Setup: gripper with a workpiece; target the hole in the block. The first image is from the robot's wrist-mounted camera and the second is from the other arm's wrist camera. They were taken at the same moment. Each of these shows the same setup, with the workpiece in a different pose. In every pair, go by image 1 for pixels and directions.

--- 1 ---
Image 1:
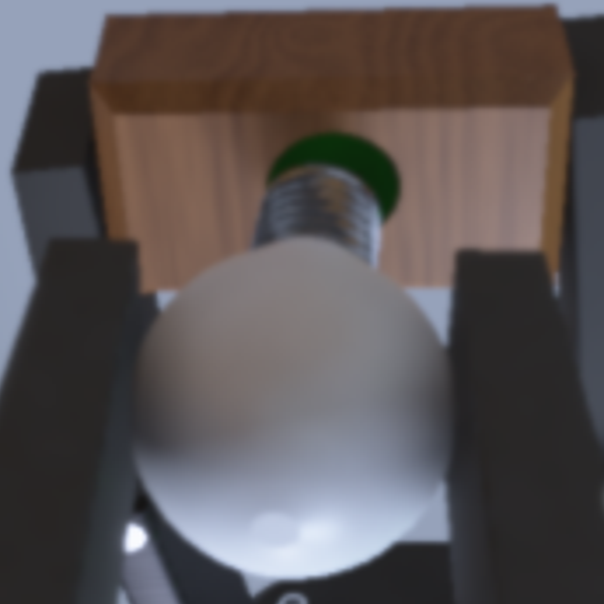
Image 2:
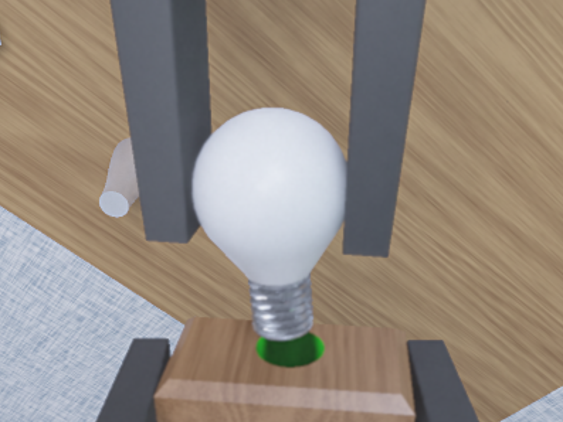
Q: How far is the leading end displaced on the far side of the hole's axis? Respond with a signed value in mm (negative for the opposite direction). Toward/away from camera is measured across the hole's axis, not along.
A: -0.5
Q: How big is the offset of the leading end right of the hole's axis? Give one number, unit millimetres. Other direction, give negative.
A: -1.4
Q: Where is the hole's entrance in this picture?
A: [333, 188]

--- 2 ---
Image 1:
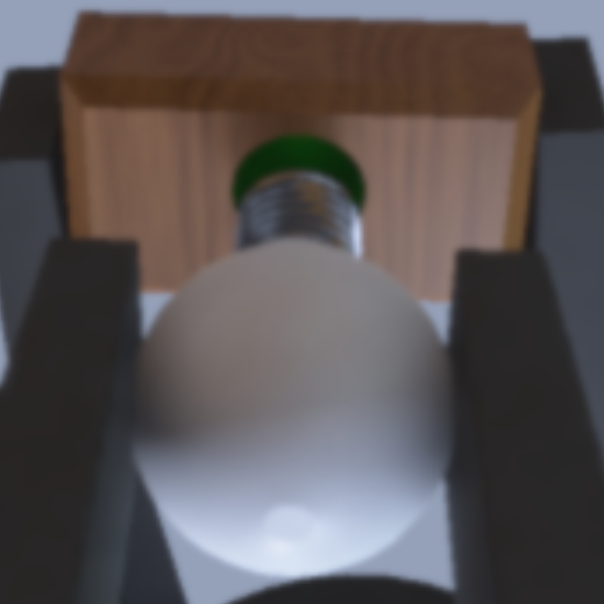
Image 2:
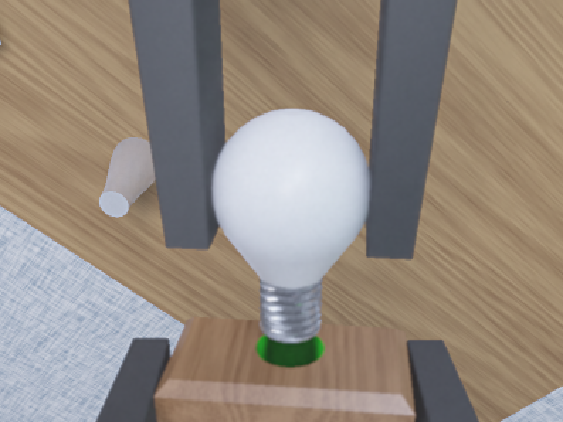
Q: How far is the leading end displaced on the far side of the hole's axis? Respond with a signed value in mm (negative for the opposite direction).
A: 0.0
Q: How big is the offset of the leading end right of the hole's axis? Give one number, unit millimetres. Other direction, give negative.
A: 0.0
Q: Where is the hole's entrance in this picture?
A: [298, 192]

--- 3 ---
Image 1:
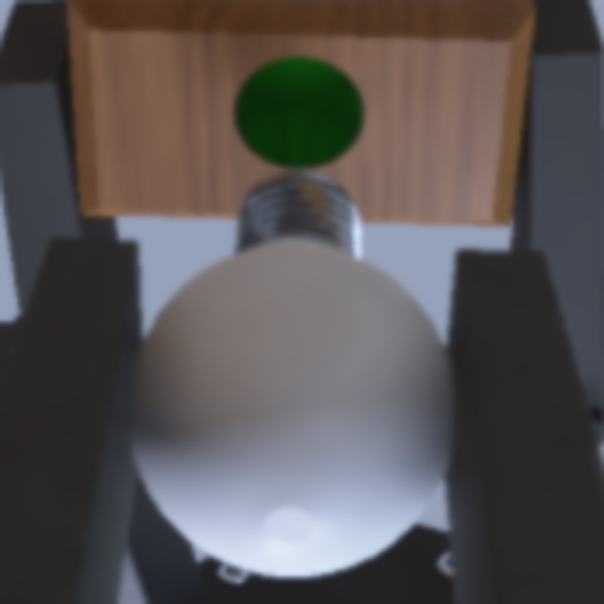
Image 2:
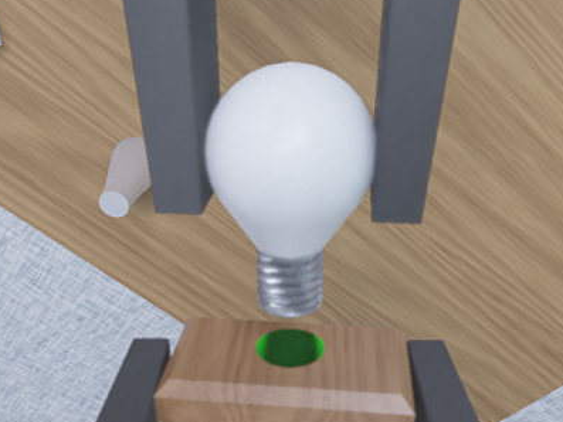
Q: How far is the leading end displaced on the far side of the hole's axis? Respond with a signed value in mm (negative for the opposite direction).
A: 4.0
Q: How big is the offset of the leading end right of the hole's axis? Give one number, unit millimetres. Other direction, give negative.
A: 0.2
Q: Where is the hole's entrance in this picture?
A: [298, 114]
